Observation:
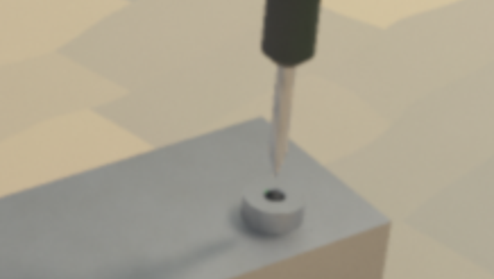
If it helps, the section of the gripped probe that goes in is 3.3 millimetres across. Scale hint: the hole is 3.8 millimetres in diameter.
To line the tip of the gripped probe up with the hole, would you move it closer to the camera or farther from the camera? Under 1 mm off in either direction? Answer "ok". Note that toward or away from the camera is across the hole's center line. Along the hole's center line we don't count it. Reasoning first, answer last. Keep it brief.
Leading end at [275, 175], hole at [274, 195]
Gap along the axis ≈ 6.1 mm
Pushed straight in, it lands at [271, 205]
Its miss has a component of 10.3 px closer to the camera
Scale that way ≈ 3.24 px/mm
Offset = 10.3 / 3.24 = 3.2 mm
Final answer: farther
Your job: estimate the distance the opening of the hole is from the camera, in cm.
37.5 cm
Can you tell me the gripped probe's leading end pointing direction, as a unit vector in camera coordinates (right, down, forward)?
[-0.04, 0.87, 0.49]
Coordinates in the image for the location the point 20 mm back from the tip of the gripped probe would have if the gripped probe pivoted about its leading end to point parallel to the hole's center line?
[287, 76]
